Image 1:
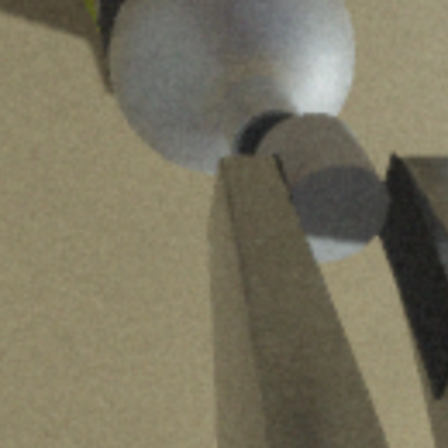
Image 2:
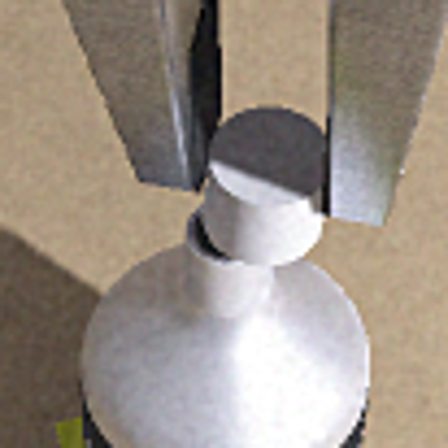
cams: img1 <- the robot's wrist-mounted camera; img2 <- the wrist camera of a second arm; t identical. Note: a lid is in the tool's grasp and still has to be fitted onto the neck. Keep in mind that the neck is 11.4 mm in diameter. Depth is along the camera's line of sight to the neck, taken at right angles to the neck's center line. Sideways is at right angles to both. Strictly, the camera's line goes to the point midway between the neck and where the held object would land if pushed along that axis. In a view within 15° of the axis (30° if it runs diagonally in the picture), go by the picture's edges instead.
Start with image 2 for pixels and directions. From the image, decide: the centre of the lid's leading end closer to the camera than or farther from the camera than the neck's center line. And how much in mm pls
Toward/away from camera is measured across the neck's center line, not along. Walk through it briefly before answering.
Image 2: leading end at (262, 218), neck at (229, 229)
Image 1: leading end at (305, 158), neck at (271, 146)
Let g be the gap along the axis, d the offset away from image 2's camera, and s the offset to the right in image 2
s ≈ 4.1 mm
In image 2 it looks 1.5 mm out along the axis: 0.63 g + 0.78 d - 0.01 s = 1.5
In image 1 it looks 3.5 mm out along the axis: 0.51 g - 0.82 d + 0.24 s = 3.5
Solving: g = 3.5 mm, d = -0.9 mm
Answer: closer, 0.9 mm

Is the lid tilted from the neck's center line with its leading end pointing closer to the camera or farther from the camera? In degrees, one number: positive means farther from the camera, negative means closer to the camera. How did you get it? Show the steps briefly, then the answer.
If it were straight, the lid would be seen about 39° from end-on
It's seen about 35° from end-on
Its tail end leans 39 - 35 = 4° closer to the camera, so its leading end points farther from the camera
Answer: +4

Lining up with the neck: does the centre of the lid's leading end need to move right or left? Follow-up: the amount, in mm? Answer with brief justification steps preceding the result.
Leading end at (262, 218), neck at (229, 229)
Gap along the axis ≈ 3.5 mm
Pushed straight on, it lands at (261, 235)
Its miss has a component of 32.0 px right
Scale that way ≈ 7.81 px/mm
Offset = 32.0 / 7.81 = 4.1 mm
Answer: left, 4.1 mm
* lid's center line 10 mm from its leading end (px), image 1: (326, 199)
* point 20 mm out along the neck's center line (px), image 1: (303, 221)
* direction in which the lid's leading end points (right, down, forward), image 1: [-0.03, -0.51, 0.86]
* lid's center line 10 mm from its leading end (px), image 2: (268, 172)
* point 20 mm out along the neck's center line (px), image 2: (233, 126)
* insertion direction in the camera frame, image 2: [0.09, 0.56, 0.82]
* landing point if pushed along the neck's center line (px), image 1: (300, 147)

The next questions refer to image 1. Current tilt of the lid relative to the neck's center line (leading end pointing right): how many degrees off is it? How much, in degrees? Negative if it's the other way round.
-1
